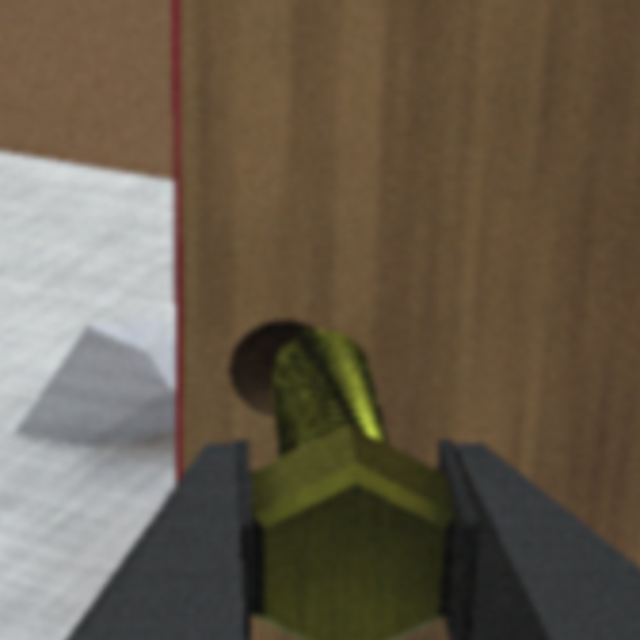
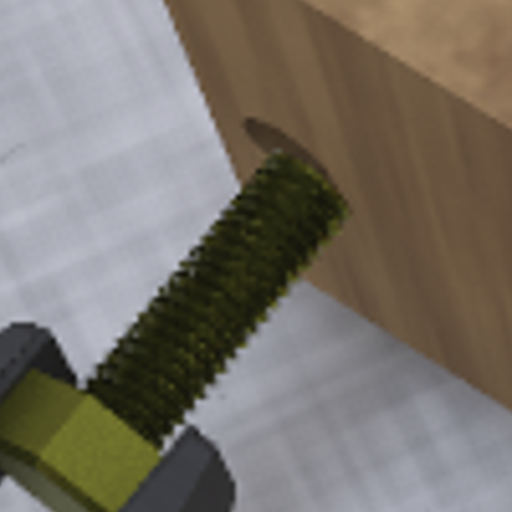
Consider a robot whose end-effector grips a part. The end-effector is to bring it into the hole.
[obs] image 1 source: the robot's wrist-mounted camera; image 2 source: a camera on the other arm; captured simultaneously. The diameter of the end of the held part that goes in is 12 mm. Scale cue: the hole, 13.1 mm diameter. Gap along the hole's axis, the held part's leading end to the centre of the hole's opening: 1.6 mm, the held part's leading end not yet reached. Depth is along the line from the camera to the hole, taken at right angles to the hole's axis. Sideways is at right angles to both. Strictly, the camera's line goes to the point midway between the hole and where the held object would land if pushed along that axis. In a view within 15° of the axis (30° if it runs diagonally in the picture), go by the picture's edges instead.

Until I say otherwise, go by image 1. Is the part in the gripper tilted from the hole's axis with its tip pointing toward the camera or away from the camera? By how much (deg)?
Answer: 1.5° away

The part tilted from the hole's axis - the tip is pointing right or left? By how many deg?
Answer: 0.2° right
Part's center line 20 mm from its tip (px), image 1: (332, 445)
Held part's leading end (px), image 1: (320, 372)
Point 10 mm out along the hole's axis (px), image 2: (237, 222)
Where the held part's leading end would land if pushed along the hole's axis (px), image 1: (319, 367)

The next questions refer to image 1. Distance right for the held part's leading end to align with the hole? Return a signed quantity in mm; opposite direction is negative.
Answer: -4.3

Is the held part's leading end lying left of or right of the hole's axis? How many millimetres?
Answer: 4.3 mm right
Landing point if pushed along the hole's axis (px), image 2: (320, 174)
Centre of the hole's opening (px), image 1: (283, 369)
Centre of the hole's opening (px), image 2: (290, 156)
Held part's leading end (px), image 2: (312, 185)
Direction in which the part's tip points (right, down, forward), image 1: [0.00, -0.38, 0.93]
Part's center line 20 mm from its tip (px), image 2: (204, 316)

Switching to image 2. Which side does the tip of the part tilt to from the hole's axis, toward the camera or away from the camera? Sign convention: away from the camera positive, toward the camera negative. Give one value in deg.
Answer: 1.2
